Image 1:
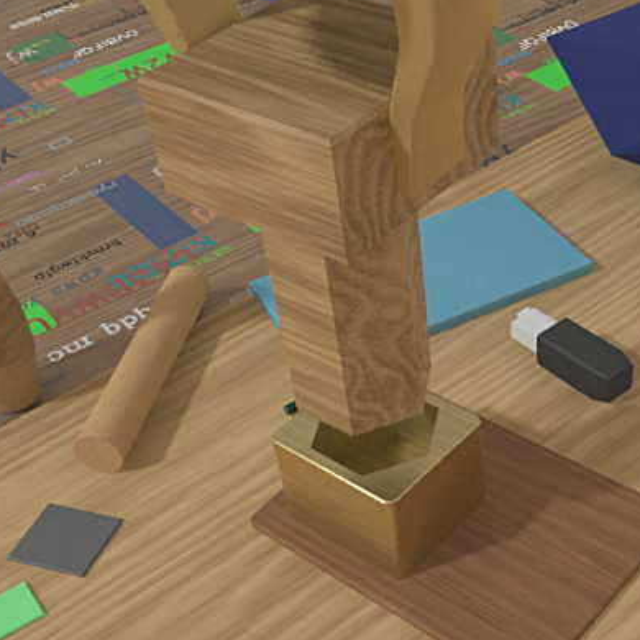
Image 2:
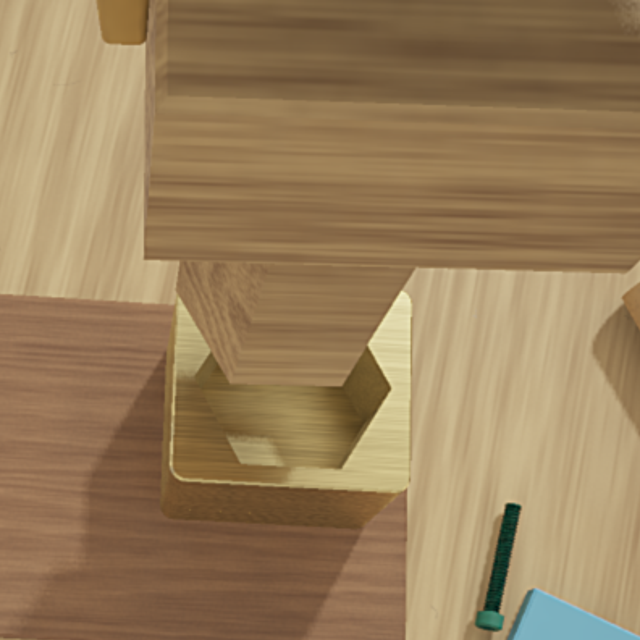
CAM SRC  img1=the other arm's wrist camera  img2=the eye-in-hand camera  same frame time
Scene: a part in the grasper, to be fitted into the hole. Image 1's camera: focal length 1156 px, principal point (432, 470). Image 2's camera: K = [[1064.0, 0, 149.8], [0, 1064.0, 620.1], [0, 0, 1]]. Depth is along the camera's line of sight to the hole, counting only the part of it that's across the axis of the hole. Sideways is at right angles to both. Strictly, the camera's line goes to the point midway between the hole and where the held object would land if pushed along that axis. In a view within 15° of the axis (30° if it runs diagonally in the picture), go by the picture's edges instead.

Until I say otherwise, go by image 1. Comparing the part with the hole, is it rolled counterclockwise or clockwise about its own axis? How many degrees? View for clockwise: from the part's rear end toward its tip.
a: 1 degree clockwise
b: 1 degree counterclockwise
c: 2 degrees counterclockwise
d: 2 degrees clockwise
c
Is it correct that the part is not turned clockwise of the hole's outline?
Yes
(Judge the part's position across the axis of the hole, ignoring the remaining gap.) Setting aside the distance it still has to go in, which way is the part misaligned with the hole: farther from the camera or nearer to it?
Nearer
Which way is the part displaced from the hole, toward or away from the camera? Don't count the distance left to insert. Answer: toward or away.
toward
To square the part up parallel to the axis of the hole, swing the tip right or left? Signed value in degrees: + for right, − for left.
0
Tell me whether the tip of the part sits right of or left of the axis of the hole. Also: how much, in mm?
left, 1 mm
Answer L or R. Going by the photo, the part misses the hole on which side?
L
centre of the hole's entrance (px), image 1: (375, 427)
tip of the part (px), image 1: (365, 386)
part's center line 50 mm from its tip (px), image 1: (342, 231)
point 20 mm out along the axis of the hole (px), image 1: (367, 376)
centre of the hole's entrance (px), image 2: (293, 382)
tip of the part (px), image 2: (285, 293)
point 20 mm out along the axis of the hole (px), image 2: (313, 343)
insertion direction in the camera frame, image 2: [-0.05, 0.14, 0.99]
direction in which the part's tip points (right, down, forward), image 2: [-0.04, 0.13, 0.99]
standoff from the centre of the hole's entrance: 24 mm
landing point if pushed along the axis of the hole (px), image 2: (264, 346)
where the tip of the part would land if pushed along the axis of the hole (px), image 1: (375, 450)
